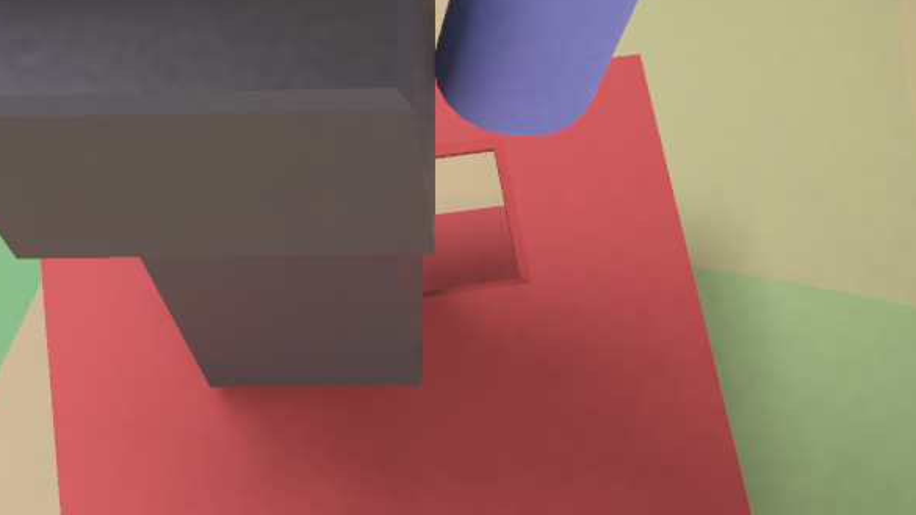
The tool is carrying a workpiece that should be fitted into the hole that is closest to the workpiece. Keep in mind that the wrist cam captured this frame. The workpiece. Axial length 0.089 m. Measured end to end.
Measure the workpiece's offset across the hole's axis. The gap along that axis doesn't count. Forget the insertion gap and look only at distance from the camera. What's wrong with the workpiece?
Too close to the camera.
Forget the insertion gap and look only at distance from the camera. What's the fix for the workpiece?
Move it away from the camera.
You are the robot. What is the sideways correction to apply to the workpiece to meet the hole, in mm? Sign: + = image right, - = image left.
+9 mm
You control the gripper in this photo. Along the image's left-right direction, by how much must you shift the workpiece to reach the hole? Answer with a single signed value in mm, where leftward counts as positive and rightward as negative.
-9 mm
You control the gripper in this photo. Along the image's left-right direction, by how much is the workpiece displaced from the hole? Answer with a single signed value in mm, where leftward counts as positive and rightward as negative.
+9 mm
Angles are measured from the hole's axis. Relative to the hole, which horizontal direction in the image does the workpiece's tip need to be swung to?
Left
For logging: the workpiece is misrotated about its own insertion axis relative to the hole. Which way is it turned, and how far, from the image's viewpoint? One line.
clockwise 10 degrees
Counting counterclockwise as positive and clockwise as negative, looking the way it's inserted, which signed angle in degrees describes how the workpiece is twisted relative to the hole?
-10°
